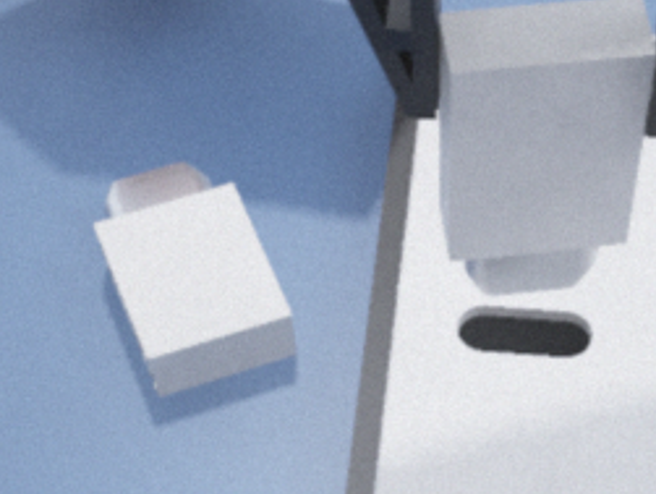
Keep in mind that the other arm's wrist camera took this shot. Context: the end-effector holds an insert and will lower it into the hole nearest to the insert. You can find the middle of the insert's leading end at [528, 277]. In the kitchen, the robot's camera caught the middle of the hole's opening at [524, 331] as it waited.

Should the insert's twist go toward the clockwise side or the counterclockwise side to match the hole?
clockwise
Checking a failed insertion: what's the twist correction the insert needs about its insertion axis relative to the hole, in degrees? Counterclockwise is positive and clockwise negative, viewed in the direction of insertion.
-13.2°
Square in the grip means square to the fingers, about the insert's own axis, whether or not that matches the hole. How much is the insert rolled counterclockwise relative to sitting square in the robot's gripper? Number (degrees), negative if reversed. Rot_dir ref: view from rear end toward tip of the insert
13.2
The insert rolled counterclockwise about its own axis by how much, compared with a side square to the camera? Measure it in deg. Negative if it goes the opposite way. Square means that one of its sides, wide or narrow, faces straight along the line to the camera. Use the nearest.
13.2
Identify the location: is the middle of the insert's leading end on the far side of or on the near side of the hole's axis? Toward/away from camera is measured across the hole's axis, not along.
near side
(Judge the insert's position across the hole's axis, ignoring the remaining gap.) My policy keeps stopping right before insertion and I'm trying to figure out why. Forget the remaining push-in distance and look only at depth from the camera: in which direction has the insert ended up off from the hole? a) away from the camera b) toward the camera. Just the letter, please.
b
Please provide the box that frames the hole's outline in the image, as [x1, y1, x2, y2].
[456, 305, 592, 358]
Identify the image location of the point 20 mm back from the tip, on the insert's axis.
[536, 176]
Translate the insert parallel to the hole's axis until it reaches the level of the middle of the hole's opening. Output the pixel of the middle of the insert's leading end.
[521, 374]
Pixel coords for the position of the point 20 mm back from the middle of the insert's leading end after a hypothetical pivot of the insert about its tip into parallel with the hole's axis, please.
[535, 175]
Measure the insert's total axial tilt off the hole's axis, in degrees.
0.5
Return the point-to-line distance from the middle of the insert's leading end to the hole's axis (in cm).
0.91
